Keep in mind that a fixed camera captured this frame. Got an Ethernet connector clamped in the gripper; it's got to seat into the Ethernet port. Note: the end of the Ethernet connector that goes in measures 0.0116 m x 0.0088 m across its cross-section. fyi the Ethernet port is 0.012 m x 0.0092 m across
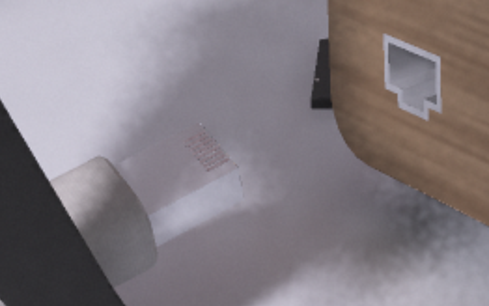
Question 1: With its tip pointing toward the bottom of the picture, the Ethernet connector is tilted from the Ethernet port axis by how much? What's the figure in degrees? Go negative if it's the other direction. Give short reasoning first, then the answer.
Tip at (222, 159)
20 mm back along its center line: (97, 225)
If it were straight, that would be at (99, 200)
The difference has a component of 23.8 px toward the bottom of the picture
At about 7.23 px/mm, that's 23.8 / 7.23 = 3.3 mm
Its tail end leans asin(3.3 / 20) = 9° that way, so its tip points toward the top of the picture
=> -9
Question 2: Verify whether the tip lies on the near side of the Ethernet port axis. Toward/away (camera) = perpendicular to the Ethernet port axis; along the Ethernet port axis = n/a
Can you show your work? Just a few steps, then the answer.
Tip at (222, 159), Ethernet port at (412, 72)
Gap along the axis ≈ 34.5 mm
Pushed straight in, it lands at (409, 98)
Its miss has a component of 9.8 px to the far side
Scale that way ≈ 3.64 px/mm
Offset = 9.8 / 3.64 = 2.7 mm
=> no
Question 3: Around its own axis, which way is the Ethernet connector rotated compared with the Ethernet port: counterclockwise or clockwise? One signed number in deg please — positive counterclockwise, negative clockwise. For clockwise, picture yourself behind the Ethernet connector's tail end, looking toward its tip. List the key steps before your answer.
Across its tip, its midline runs from (202, 137) to (242, 183)
Matched to the Ethernet port, that would run from (205, 146) to (240, 173)
So it's rolled about 17° clockwise
=> -17
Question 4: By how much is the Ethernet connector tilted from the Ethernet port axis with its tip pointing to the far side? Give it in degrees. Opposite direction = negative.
-13
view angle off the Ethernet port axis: 55°
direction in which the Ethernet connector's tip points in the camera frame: [0.80, -0.36, 0.48]
